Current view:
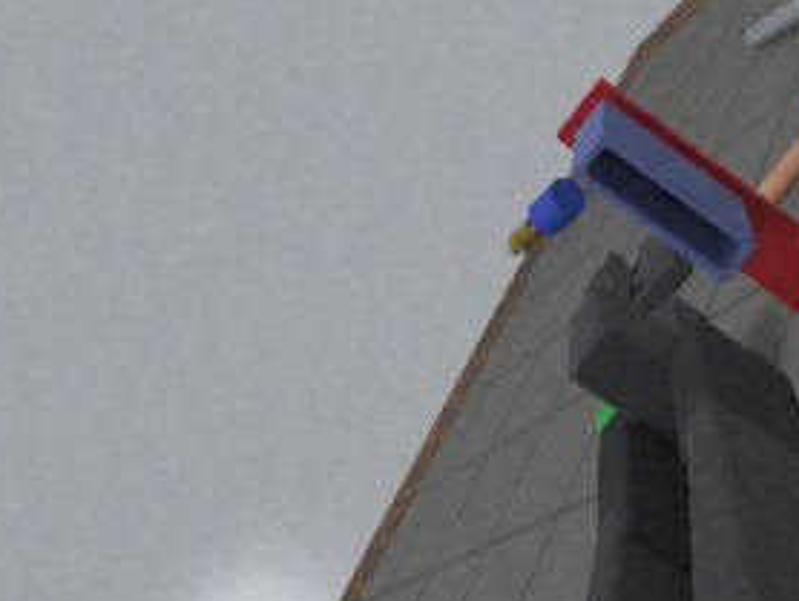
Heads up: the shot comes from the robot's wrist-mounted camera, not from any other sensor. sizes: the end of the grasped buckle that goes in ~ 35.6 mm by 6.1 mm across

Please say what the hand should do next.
It's lined up and straight, so slide it straight in.
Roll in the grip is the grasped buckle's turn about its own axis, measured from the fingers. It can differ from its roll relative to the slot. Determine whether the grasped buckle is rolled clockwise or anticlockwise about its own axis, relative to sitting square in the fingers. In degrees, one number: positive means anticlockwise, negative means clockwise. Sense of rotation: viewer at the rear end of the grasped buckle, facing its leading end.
0.0
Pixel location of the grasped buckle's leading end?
[679, 318]
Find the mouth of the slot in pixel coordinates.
[665, 210]
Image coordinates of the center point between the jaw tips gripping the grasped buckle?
[694, 407]
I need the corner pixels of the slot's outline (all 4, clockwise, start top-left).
[604, 144], [746, 247], [723, 273], [583, 172]
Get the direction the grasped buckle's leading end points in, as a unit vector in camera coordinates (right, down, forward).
[-0.02, -0.20, 0.98]
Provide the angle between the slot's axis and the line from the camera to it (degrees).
20.3
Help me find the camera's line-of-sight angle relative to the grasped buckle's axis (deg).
23.7
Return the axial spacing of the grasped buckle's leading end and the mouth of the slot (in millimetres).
52.0
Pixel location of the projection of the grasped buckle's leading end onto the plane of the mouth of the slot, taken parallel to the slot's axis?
[663, 208]
